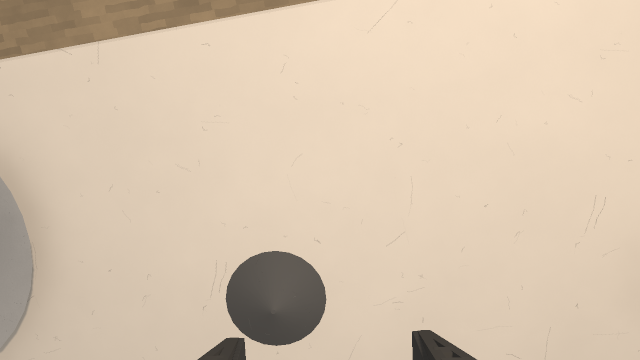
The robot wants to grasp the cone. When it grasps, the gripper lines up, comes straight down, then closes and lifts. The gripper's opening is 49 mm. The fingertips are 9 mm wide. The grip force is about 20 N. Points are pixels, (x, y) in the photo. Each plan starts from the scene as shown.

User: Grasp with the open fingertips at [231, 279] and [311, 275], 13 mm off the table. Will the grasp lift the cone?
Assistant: No

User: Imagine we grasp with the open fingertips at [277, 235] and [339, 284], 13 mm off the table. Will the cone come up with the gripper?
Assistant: No.
